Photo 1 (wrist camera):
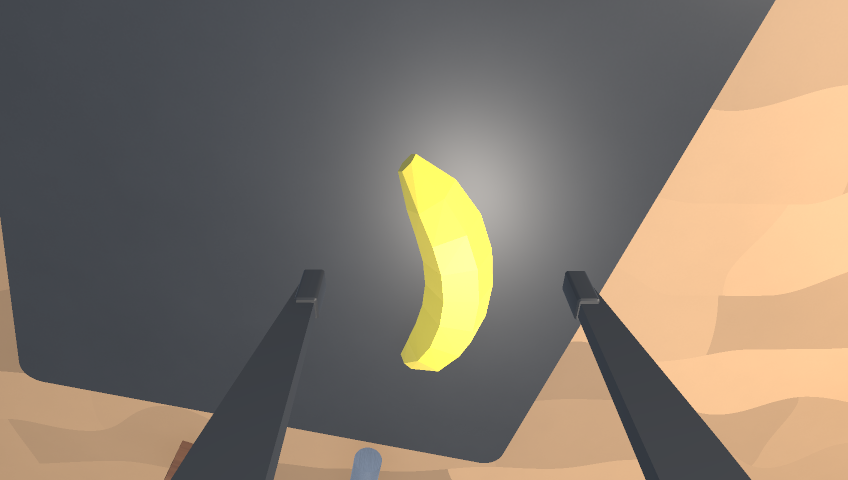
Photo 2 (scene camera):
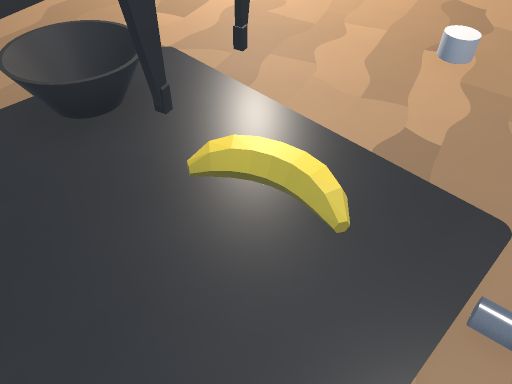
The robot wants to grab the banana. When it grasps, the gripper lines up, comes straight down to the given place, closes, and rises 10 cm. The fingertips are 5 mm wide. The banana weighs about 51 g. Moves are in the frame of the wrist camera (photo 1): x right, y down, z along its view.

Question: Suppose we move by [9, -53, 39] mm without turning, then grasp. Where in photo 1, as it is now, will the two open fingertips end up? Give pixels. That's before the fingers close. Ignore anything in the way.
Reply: [367, 134] and [557, 136]

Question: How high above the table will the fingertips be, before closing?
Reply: 10 mm

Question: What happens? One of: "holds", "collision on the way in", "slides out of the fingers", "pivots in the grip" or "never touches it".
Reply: never touches it
